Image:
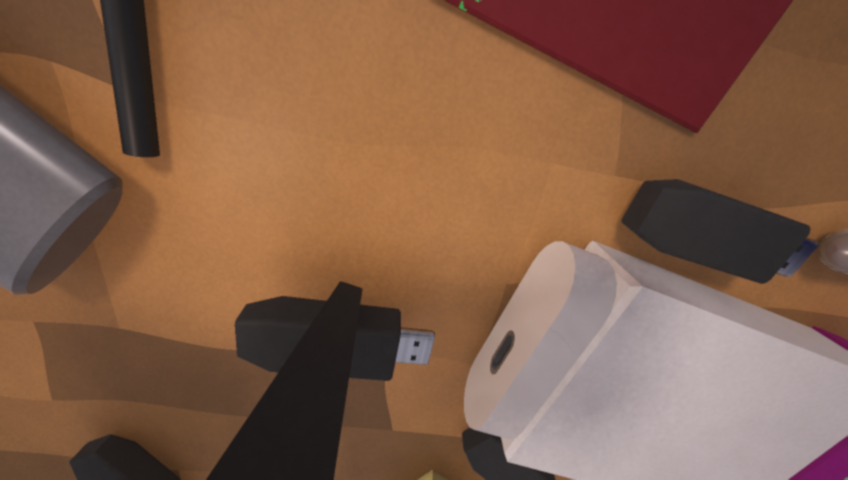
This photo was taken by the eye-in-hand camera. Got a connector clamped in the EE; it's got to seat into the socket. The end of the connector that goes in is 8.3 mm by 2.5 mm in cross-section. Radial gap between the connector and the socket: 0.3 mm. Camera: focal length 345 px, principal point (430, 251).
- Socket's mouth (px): (501, 352)
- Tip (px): (431, 348)
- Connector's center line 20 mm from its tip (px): (329, 338)
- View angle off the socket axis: 65°
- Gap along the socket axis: 14 mm
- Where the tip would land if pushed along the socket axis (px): (492, 367)
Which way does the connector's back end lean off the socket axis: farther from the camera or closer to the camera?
Farther
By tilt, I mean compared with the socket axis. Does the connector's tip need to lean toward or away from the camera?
It needs to lean away from the camera.
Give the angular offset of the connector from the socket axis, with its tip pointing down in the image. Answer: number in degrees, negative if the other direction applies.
-11
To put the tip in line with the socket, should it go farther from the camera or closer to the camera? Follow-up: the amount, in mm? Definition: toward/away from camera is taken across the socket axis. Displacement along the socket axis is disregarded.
3 mm closer
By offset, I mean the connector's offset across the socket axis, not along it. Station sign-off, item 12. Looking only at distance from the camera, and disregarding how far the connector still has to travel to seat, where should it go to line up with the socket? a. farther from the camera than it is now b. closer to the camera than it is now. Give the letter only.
b
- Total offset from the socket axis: 4 mm
